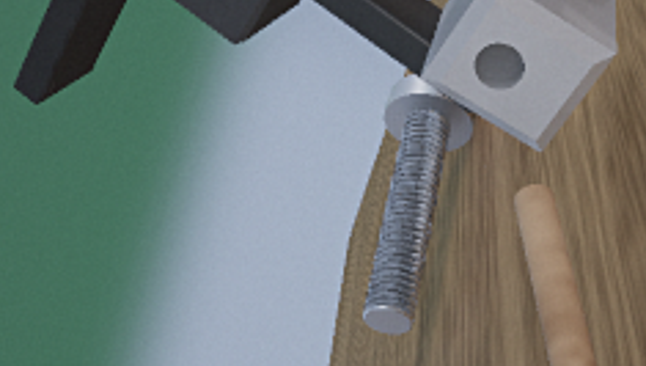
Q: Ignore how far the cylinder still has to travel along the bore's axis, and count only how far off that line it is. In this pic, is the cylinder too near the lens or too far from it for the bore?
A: Too far
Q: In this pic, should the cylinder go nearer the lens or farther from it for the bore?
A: Nearer
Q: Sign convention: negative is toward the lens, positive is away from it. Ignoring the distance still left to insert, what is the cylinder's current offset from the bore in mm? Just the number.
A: 17.5
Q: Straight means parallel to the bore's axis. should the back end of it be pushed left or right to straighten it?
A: left
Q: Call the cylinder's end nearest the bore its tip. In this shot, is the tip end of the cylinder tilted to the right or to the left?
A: It's tilted to the left.
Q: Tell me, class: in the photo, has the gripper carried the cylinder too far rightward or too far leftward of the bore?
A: It has carried it too far rightward.
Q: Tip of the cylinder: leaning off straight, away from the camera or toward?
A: Toward
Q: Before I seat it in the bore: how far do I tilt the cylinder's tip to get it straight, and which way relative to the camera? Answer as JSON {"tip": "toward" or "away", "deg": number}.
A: {"tip": "away", "deg": 14}
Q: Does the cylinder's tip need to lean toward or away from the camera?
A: It needs to lean away from the camera.
